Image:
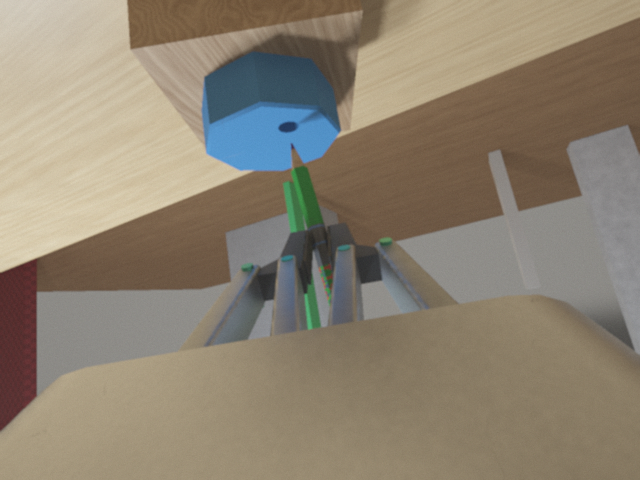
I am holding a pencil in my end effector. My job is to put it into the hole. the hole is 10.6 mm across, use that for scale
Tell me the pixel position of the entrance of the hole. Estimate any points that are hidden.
(288, 127)
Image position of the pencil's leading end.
(291, 143)
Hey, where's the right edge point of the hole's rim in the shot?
(298, 125)
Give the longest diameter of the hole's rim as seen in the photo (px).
21
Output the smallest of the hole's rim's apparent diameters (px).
11
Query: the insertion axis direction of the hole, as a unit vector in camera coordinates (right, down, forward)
[-0.17, -0.96, 0.21]
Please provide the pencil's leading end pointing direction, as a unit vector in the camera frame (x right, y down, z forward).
[-0.28, -0.94, 0.21]
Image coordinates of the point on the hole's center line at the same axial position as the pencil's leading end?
(291, 142)
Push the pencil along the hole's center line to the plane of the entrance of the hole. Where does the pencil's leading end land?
(289, 128)
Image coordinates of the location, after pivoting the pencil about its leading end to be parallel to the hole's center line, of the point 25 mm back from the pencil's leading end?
(299, 189)
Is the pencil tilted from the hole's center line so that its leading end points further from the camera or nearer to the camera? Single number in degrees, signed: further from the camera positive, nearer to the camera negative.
0
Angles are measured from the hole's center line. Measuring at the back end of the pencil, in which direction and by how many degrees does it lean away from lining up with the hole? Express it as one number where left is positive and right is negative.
-6°
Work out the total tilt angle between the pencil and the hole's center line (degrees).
6
